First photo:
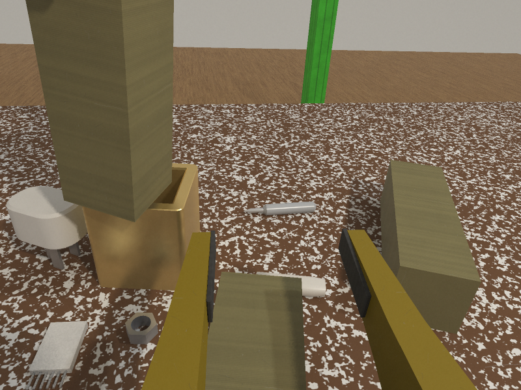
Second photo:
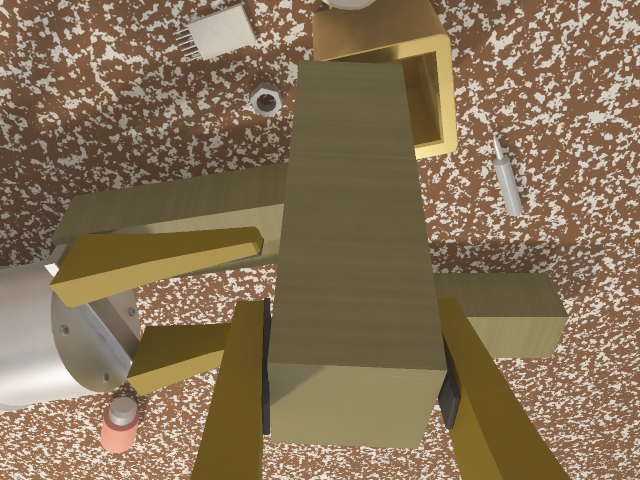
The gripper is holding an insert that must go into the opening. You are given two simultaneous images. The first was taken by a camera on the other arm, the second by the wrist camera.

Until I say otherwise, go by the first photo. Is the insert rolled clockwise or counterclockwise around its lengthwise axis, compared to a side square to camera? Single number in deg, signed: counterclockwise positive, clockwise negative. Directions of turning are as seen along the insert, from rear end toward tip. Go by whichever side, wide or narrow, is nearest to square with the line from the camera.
-35
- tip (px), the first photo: (121, 190)
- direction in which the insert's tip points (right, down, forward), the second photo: [0.03, -0.72, 0.70]
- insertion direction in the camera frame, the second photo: [-0.02, -0.64, 0.77]
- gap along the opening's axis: 0.38 cm

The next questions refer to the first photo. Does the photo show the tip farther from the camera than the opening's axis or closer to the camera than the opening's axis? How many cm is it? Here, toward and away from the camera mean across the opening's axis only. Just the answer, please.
closer, 1.20 cm
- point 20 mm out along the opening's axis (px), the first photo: (140, 147)
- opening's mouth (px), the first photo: (144, 182)
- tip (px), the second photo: (347, 106)
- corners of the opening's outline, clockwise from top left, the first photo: (121, 165), (185, 168), (171, 202), (97, 198)
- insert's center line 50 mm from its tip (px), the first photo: (113, 91)
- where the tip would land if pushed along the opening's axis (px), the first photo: (122, 197)
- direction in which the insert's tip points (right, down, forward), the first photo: [-0.14, 0.81, 0.57]

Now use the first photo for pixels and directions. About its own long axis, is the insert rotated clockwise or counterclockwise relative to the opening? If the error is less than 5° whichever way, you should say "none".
clockwise

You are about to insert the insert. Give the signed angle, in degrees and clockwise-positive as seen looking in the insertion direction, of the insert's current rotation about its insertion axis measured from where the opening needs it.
+15°

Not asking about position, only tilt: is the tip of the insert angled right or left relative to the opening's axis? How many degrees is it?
left, 3°

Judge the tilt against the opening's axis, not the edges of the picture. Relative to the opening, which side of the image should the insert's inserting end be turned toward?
Right

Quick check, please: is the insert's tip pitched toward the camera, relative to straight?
No

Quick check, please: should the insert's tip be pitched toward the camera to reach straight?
Yes
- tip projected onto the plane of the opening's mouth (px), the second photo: (346, 102)
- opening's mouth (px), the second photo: (389, 109)

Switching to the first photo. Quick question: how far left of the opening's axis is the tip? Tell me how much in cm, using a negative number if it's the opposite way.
1.16
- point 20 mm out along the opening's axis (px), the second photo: (396, 136)
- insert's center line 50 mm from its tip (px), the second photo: (348, 197)

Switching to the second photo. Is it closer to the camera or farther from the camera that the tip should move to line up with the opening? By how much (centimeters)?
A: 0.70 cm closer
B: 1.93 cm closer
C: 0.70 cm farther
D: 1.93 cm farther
C
